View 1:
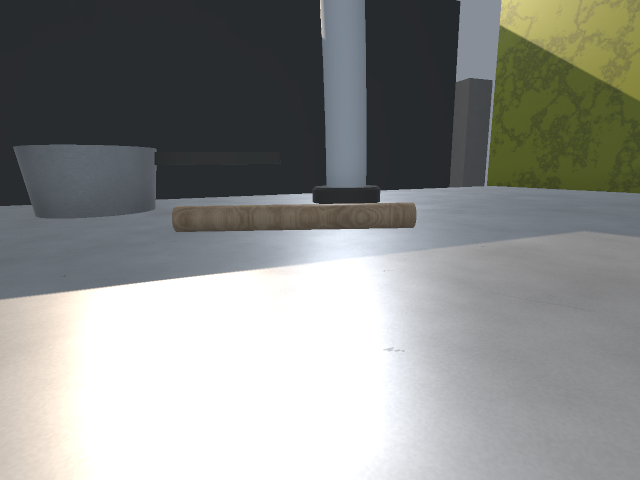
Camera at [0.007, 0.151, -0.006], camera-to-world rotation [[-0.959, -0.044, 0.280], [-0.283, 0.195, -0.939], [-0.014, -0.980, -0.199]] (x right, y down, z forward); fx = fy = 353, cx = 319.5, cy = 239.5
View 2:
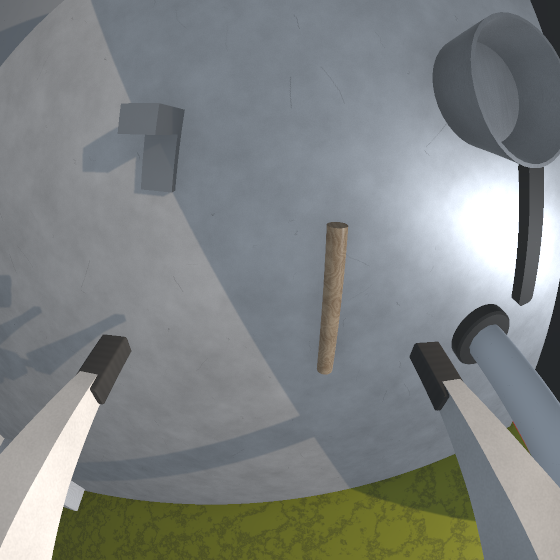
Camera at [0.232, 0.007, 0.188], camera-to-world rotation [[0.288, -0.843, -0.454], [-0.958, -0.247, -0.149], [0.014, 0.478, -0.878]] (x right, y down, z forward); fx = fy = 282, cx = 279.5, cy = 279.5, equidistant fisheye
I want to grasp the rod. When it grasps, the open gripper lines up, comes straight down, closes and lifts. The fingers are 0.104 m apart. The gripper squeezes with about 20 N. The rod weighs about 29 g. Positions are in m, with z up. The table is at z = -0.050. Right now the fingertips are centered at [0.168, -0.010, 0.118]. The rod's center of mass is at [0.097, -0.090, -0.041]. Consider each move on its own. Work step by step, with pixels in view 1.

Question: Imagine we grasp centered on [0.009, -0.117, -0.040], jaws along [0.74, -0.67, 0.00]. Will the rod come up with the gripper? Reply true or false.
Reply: Open fingertips: [375, 208] and [485, 223]
Their height above the table: 0.010 m
Way in: clear.
The fingers overlap it by 0.008 m from their tips.
They only catch its edge, so the first finger pushes it aside.
Answer: false

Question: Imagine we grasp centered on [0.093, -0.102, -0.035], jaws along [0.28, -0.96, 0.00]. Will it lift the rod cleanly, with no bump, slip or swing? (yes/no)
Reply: Open fingertips: [303, 216] and [308, 201]
Their height above the table: 0.015 m
Way in: clear.
The fingers overlap it by 0.004 m from their tips.
They meet a corner or a slope.
That's too steep for friction to hold.
Answer: no
